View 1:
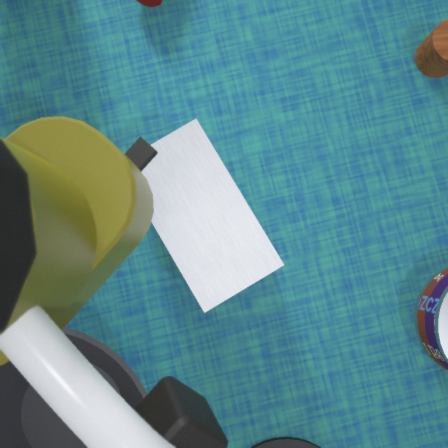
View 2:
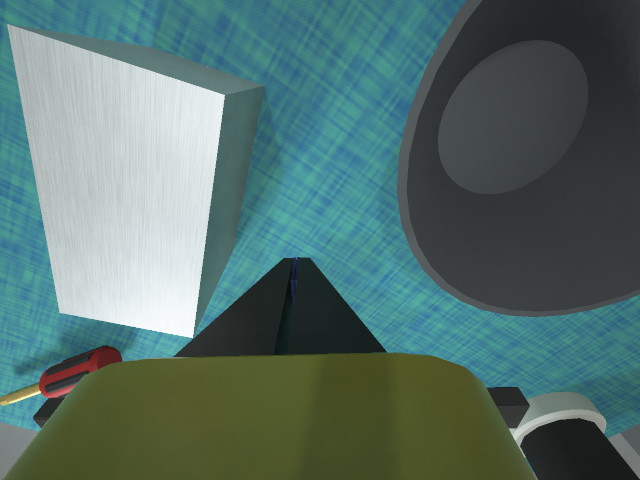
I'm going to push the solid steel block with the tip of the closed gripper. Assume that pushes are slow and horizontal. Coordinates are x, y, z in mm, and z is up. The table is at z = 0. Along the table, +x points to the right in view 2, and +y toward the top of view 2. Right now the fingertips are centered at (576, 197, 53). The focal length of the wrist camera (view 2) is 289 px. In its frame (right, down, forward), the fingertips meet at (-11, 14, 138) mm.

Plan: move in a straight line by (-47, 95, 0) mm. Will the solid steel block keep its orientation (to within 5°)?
No.

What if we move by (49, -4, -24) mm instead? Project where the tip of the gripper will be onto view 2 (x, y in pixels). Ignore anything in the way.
(388, 249)

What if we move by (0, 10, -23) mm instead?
(299, 228)

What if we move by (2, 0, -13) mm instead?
(302, 255)

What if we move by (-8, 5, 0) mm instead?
(281, 261)
